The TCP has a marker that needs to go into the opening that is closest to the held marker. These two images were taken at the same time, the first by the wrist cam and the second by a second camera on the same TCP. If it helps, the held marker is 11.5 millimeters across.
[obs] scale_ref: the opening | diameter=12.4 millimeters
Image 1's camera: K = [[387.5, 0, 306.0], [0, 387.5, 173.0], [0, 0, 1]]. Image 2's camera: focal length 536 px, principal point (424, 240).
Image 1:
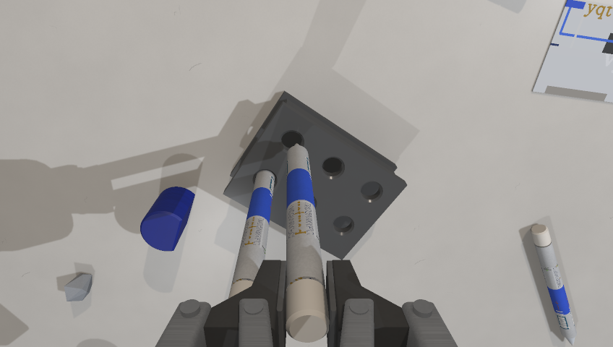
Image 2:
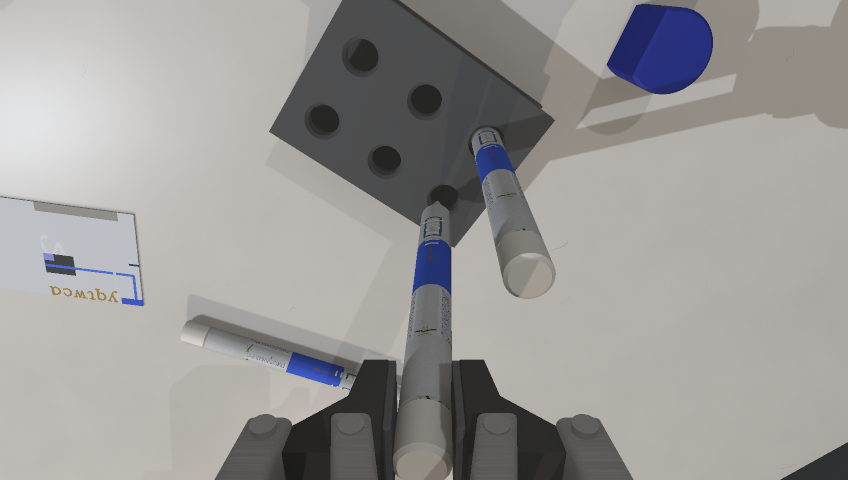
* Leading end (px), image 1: (296, 144)
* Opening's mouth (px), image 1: (291, 142)
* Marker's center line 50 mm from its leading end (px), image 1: (299, 182)
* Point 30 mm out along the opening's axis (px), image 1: (290, 163)
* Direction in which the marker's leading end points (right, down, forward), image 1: [-0.04, -0.42, 0.91]
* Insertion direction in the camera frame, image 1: [-0.02, -0.42, 0.91]
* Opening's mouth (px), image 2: (444, 199)
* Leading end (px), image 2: (437, 202)
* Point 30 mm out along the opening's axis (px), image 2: (445, 229)
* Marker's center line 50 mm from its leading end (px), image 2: (434, 258)
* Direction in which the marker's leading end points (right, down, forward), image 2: [0.04, -0.43, 0.90]
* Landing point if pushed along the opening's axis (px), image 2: (437, 199)
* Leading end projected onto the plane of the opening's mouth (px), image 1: (296, 142)
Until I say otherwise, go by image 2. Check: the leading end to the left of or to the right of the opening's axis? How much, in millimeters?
Left, 3.1 mm
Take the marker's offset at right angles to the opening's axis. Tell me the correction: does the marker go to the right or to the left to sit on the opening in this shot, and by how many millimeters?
To the right, 3.1 millimeters
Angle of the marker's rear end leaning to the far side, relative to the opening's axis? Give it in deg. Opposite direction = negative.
0
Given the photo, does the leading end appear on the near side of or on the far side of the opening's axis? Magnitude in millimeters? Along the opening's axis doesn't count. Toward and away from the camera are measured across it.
Near side, 0.2 mm
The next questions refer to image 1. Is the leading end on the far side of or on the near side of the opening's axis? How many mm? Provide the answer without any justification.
0.0 mm
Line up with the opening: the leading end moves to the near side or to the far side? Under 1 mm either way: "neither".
neither
